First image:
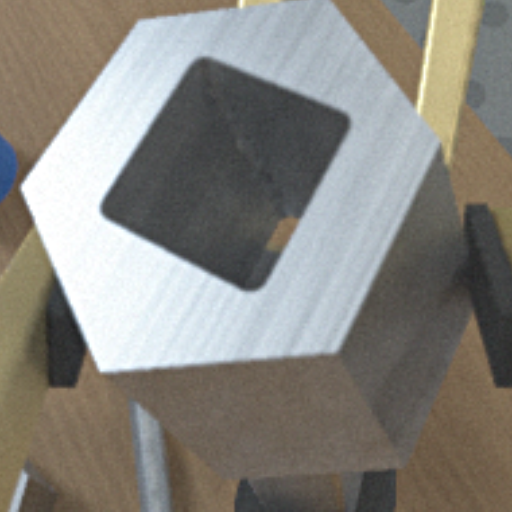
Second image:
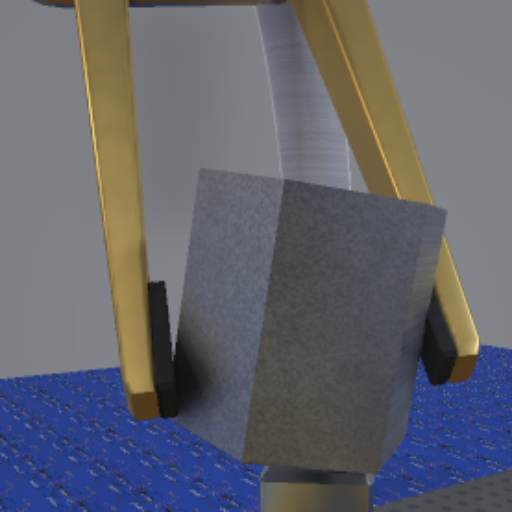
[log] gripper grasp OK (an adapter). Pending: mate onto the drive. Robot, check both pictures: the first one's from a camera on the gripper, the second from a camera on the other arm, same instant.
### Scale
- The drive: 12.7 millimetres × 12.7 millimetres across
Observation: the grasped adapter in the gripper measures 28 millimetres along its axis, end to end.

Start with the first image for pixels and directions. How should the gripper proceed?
Tilt the adapter's back end 8° right and 5° towards the camera, pivoting on its leading end. Twist it 13° counterclockwise, as seen from its back end. Move the adapter 3.2 mm left and 1.4 mm away from the camera. Then slide it straight on.
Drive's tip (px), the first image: [274, 316]
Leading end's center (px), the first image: [312, 311]
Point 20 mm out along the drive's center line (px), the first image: [252, 233]
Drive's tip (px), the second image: [319, 456]
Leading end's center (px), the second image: [289, 430]
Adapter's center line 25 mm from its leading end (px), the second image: [324, 215]
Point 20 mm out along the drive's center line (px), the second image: [320, 286]
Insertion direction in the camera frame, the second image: [0.00, 0.99, 0.14]
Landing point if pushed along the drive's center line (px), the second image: [289, 457]
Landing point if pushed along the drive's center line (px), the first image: [314, 323]

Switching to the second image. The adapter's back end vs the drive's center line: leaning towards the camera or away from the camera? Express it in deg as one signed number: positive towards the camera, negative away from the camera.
+1
